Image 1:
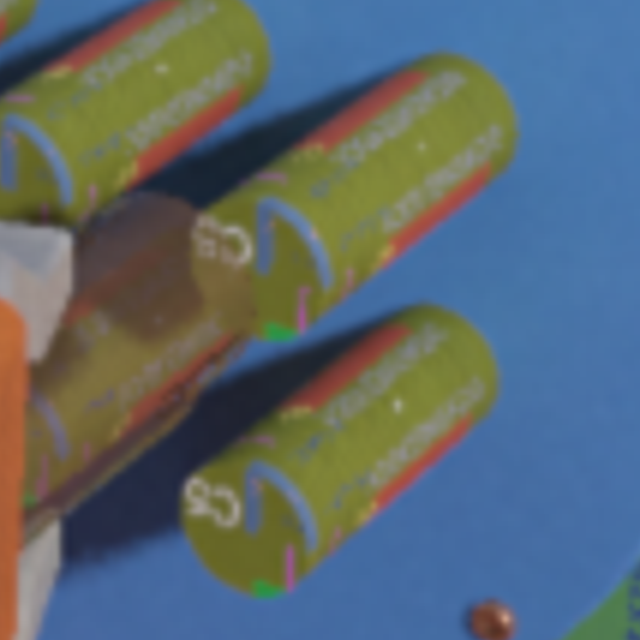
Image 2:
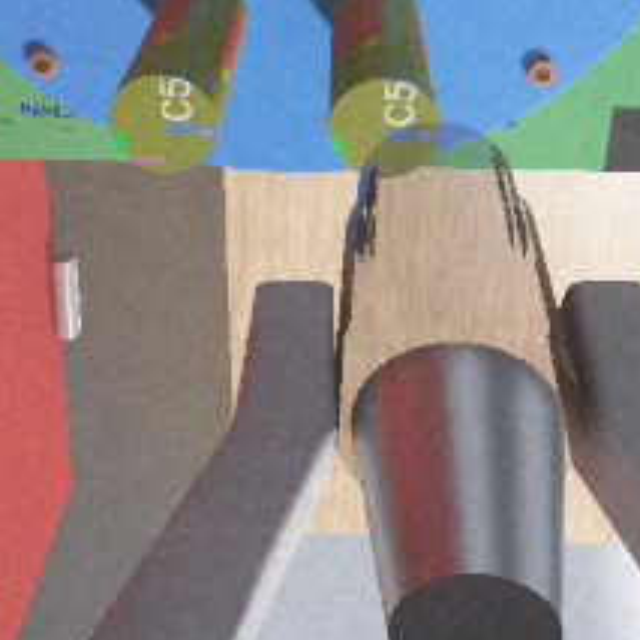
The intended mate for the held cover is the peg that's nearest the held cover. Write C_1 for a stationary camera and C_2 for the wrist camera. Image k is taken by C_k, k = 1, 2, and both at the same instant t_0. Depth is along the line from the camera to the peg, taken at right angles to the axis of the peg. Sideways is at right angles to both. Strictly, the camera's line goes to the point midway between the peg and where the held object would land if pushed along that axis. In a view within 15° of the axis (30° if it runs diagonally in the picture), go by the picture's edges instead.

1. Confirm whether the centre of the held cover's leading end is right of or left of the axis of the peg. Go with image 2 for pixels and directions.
right
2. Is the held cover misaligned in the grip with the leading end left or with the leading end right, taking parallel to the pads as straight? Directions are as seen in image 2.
right
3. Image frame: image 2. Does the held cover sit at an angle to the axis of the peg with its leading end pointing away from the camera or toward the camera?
away
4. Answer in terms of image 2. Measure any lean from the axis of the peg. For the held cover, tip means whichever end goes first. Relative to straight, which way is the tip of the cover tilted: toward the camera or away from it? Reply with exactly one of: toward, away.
away
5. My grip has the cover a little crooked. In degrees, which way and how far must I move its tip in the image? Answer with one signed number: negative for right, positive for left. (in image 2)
2°
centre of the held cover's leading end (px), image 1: (173, 282)
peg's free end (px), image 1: (255, 270)
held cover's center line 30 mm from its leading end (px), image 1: (32, 391)
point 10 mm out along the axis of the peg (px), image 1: (214, 302)
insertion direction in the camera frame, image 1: [0.53, -0.41, 0.74]
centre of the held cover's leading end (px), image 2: (435, 191)
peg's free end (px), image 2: (383, 129)
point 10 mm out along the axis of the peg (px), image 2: (386, 158)
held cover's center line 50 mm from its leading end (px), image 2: (457, 434)
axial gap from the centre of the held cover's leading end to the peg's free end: 19.8 mm
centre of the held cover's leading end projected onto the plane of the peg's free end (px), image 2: (425, 130)
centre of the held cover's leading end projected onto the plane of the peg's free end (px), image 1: (257, 219)
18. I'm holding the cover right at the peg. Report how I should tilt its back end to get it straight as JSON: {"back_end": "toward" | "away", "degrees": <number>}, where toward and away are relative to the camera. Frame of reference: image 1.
{"back_end": "toward", "degrees": 3}
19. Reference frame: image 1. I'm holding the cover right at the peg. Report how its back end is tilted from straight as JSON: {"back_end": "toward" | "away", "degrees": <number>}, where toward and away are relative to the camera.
{"back_end": "away", "degrees": 3}
